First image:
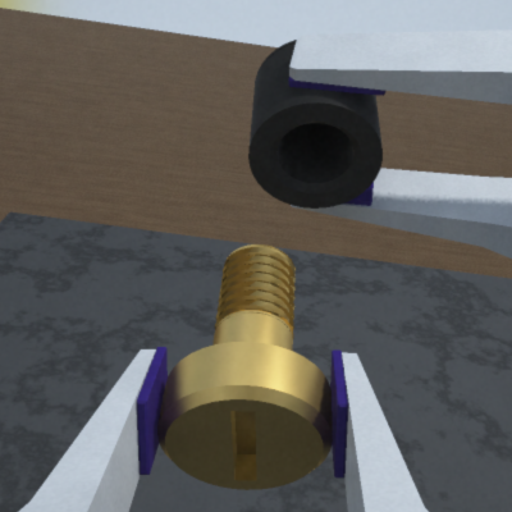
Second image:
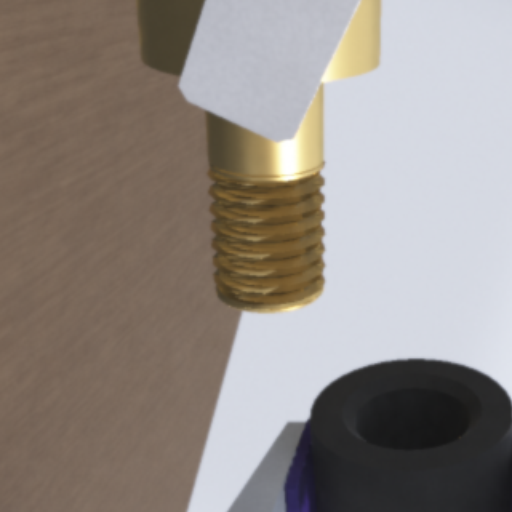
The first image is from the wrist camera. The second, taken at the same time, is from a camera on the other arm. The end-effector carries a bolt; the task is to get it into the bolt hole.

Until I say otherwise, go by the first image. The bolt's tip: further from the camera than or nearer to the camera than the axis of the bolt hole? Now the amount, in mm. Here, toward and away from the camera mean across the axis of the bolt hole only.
Further, 26 mm

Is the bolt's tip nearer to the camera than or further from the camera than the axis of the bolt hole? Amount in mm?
Further, 26 mm

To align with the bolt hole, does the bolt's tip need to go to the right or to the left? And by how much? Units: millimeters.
Right, 14 mm
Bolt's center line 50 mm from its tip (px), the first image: (246,426)
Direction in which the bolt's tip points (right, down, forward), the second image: [-0.06, 0.91, 0.40]
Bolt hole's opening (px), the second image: (412,409)
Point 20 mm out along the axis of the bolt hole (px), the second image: (409,306)
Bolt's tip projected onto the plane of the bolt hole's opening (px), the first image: (261,228)

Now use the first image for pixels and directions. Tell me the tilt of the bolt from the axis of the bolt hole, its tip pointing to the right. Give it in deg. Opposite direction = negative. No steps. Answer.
0.8
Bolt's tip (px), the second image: (270,291)
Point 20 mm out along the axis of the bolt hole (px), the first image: (316,210)

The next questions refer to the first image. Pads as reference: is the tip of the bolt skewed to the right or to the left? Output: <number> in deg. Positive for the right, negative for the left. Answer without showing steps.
0.8
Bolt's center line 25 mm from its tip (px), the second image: (266,158)

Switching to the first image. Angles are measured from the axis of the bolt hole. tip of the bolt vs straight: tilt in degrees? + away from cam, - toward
+3.2°
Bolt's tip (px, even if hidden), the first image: (259,269)
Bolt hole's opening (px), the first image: (315,158)
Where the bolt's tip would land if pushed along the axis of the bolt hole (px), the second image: (277,367)
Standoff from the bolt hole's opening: 16 mm
